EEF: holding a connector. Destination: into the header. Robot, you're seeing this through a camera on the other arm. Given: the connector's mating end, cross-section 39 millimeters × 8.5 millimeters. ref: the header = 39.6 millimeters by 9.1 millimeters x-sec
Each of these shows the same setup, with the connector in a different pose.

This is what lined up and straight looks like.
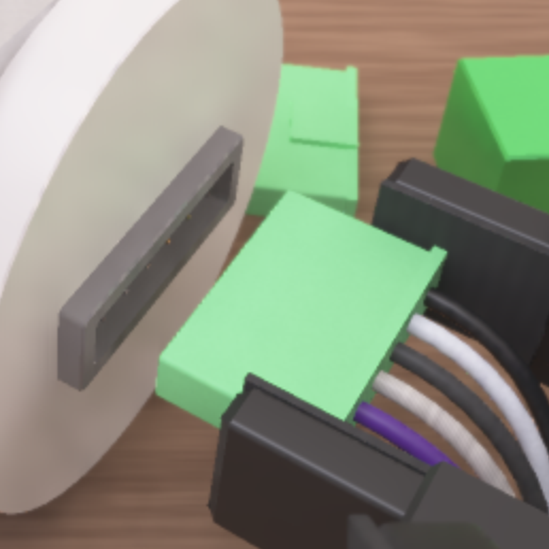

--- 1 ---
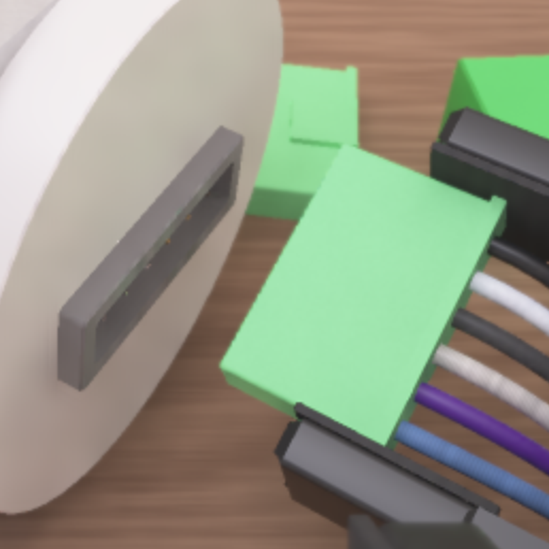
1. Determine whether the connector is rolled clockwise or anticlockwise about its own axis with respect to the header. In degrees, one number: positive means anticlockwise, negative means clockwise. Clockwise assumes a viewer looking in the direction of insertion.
24
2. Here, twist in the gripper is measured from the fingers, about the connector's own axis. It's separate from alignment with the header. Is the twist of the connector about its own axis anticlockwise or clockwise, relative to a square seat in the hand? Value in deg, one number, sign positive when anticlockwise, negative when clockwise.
0
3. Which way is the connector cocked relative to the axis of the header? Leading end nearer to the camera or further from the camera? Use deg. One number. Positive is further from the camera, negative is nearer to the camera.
2
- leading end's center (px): [286, 261]
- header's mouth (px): [167, 258]
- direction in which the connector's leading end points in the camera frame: [-0.81, -0.35, 0.46]
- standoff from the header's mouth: 14.6 mm

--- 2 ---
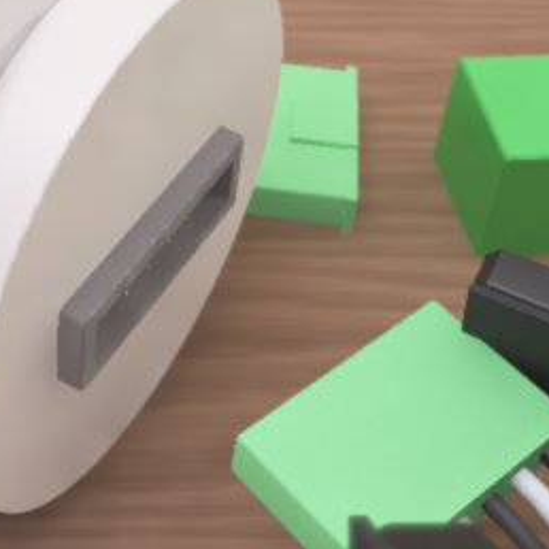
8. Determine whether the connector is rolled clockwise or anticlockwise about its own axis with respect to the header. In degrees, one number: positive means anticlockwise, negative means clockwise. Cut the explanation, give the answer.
1
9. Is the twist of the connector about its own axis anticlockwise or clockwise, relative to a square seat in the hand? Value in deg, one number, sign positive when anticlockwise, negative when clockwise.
-14
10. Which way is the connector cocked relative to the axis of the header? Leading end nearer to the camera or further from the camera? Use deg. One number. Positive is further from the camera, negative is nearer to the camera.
10
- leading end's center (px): [335, 381]
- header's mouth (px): [167, 258]
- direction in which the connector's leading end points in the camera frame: [-0.60, -0.55, 0.59]
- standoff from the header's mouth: 28.6 mm

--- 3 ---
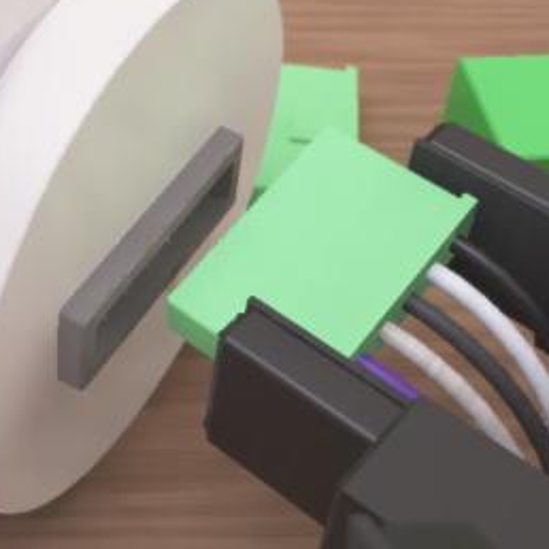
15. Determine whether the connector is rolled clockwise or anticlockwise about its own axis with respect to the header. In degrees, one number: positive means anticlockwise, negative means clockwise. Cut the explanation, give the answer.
12
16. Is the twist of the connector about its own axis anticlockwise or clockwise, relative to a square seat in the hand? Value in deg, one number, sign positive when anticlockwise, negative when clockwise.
12
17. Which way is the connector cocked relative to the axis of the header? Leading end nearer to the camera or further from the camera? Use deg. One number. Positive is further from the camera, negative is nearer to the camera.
5
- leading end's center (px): [249, 223]
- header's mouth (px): [167, 258]
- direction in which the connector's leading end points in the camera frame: [-0.73, -0.45, 0.51]
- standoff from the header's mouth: 8.2 mm

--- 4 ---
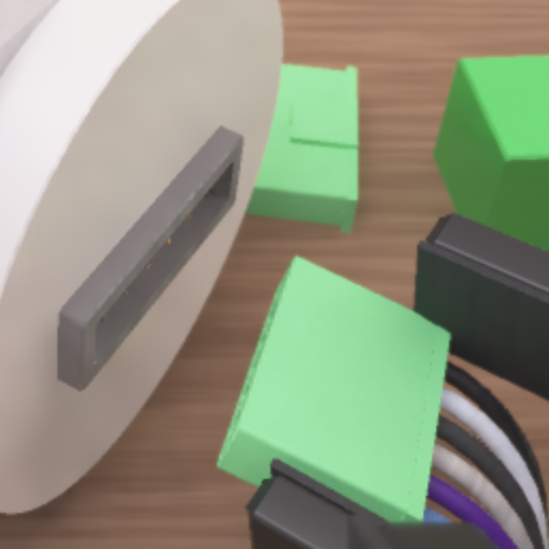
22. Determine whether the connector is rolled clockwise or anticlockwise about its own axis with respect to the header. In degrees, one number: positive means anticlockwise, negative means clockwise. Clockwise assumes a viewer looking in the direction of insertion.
-12
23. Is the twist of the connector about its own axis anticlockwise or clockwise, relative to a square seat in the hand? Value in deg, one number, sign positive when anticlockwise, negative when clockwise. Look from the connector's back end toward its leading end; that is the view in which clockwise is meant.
-23
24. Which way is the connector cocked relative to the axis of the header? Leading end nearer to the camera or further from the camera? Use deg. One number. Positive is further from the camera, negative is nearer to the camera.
-17
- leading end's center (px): [258, 353]
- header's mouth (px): [167, 258]
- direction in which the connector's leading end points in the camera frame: [-0.90, -0.42, 0.15]
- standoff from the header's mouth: 18.4 mm

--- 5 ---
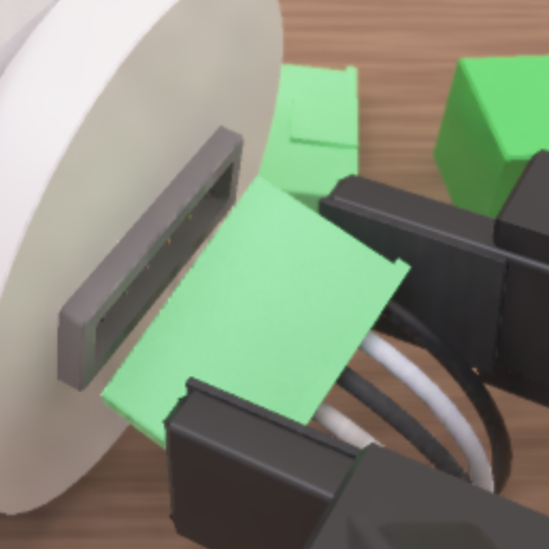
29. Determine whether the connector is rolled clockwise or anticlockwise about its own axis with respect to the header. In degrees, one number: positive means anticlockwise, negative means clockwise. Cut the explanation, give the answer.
26
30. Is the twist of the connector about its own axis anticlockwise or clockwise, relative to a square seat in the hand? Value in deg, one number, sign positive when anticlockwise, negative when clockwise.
26
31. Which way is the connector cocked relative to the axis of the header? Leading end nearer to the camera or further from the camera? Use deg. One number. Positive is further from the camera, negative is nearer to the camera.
-10
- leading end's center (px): [180, 287]
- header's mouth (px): [167, 258]
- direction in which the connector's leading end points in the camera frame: [-0.80, -0.54, 0.28]
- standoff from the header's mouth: 4.5 mm
